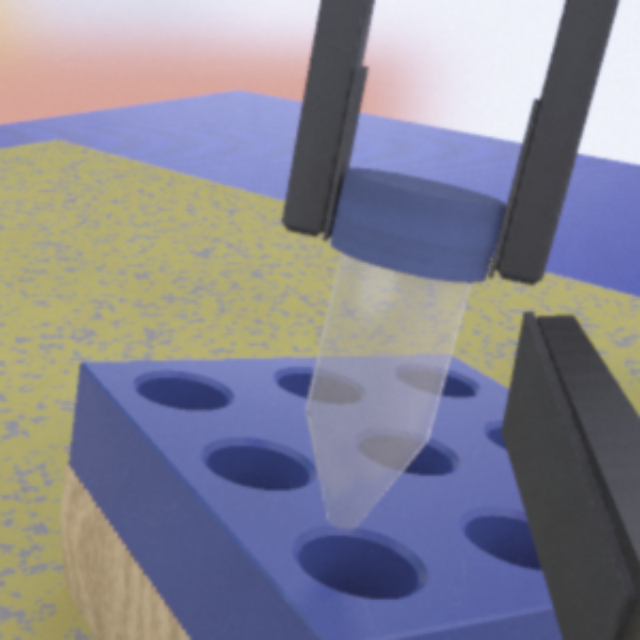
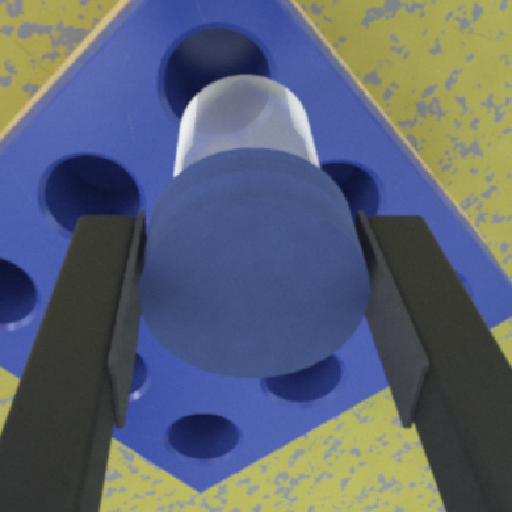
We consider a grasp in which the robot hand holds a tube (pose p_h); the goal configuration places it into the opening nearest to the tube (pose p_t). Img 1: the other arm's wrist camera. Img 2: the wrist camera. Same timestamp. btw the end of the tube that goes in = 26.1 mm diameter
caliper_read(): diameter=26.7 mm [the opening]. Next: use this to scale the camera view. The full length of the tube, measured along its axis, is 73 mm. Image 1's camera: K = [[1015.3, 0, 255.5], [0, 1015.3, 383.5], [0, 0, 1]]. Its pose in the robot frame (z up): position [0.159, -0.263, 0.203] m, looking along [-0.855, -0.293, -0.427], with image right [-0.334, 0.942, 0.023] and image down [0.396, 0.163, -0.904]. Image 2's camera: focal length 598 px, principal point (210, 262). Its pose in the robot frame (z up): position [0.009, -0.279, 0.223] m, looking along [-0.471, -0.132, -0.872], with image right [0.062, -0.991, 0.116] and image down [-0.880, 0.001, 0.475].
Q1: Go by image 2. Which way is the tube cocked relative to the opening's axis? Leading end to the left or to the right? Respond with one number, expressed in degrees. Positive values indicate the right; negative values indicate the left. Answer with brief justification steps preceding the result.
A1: Leading end at (241, 93)
50 mm back along its center line: (248, 210)
If it were straight, that would be at (254, 196)
The difference has a component of 7.2 px to the left
At about 6.08 px/mm, that's 7.2 / 6.08 = 1.2 mm
Its rear end leans asin(1.2 / 50) = 1° that way, so its leading end points to the right
So: +1
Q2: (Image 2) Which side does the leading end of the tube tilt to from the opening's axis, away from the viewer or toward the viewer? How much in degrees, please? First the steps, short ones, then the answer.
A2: If it were straight, the tube would be seen about 19° from end-on
It's seen about 22° from end-on
Its rear end leans 22 - 19 = 3° away from the viewer, so its leading end points toward the viewer
So: 3 deg toward
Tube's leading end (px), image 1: (342, 522)
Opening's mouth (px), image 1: (360, 560)
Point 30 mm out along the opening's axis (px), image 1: (389, 435)
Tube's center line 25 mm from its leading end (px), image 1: (369, 415)
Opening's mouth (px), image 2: (217, 86)
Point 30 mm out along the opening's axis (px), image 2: (219, 135)
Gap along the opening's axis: 8.4 mm
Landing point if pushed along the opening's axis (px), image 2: (240, 81)
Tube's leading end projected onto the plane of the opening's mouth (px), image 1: (334, 556)
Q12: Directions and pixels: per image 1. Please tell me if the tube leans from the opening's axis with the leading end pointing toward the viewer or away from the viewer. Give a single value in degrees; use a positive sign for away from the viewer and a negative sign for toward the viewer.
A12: -3
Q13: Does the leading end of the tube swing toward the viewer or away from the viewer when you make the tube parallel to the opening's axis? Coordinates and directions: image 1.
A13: Away
